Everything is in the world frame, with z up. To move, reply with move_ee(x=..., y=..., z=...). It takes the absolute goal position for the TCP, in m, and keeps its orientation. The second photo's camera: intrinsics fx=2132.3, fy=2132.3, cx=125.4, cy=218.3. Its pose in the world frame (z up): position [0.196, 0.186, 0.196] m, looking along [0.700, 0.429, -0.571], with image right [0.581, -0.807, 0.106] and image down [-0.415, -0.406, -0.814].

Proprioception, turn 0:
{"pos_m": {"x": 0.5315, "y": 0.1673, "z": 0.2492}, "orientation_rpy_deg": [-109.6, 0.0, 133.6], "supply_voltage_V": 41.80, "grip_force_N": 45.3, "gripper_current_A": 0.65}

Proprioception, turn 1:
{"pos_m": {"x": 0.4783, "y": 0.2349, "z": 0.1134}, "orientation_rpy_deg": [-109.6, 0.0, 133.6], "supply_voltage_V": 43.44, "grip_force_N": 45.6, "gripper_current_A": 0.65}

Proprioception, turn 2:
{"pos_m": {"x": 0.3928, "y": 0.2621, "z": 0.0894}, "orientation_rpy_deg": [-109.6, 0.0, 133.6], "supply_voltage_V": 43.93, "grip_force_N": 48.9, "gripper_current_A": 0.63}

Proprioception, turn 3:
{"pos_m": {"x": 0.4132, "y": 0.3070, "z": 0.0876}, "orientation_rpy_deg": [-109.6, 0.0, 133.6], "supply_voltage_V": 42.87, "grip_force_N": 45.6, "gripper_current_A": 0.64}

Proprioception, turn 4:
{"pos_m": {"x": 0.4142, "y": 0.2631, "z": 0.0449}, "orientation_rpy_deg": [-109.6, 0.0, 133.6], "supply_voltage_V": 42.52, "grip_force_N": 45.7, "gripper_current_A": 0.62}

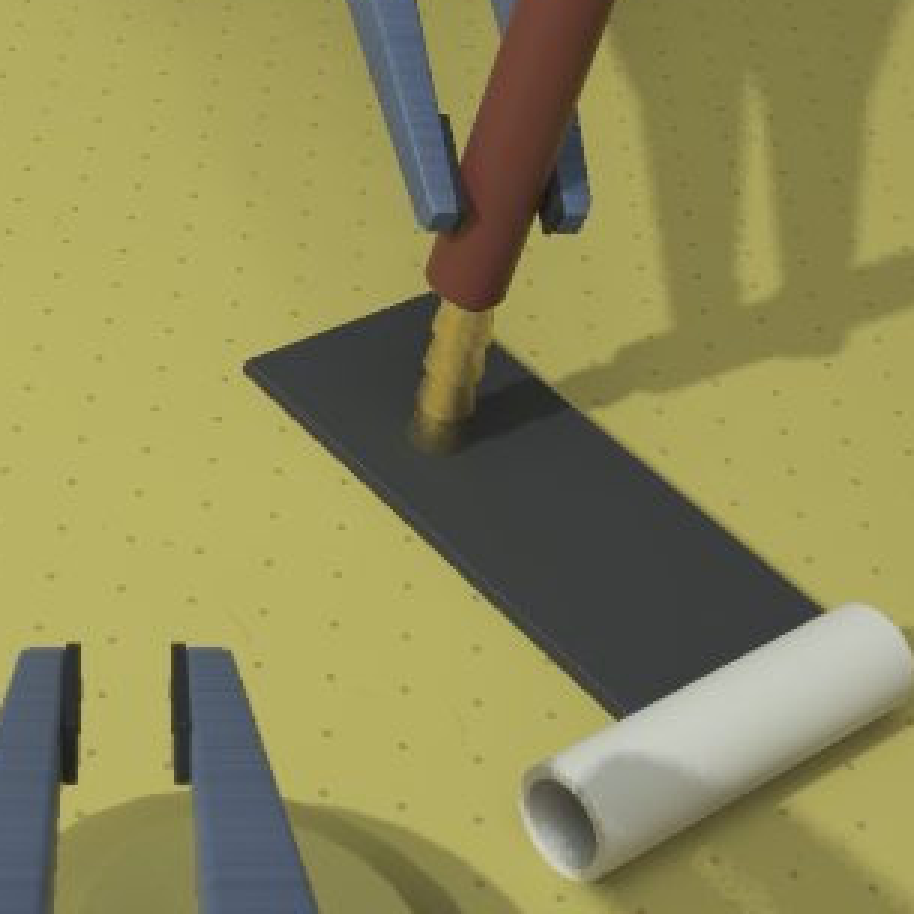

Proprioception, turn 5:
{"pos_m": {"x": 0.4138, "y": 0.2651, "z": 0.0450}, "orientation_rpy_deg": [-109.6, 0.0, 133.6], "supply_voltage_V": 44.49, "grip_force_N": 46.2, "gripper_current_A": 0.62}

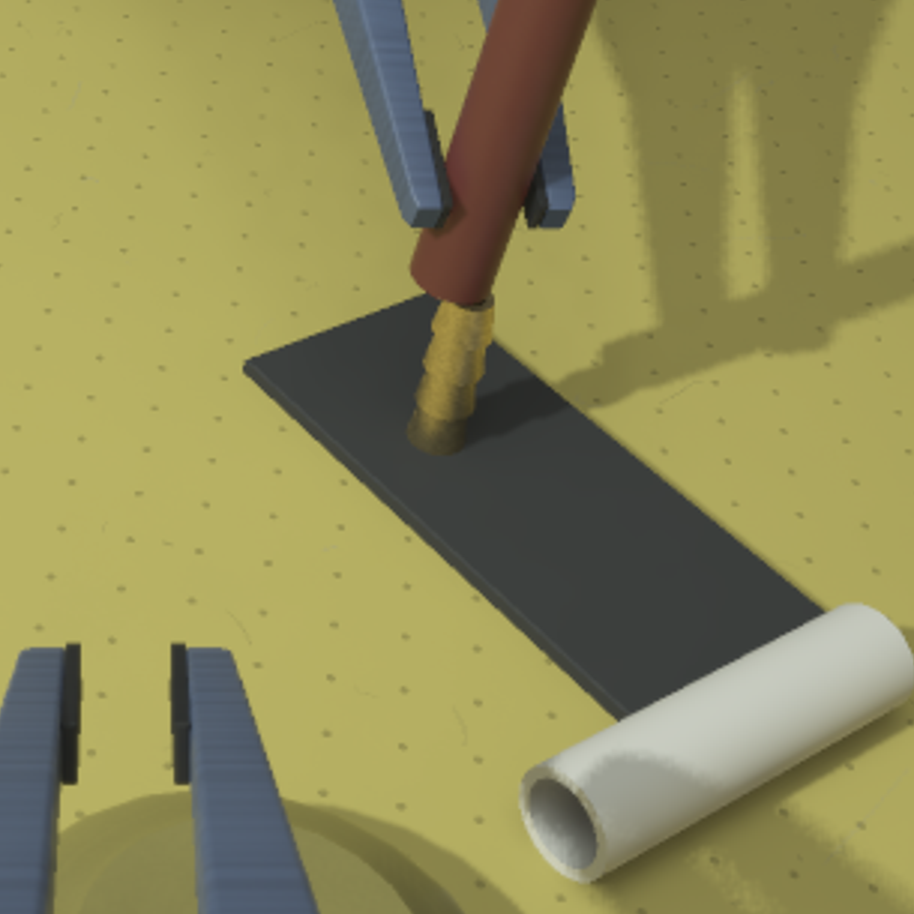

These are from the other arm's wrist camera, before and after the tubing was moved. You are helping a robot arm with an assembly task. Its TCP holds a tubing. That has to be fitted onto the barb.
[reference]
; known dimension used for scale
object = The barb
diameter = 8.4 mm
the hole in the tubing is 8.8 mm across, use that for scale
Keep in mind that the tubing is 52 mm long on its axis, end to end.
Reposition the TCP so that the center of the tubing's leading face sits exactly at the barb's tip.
move_ee(x=0.4163, y=0.2626, z=0.0419)

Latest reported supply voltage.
44.49 V

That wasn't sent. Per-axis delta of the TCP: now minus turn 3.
{"x": 0.0006, "y": -0.0419, "z": -0.0426}
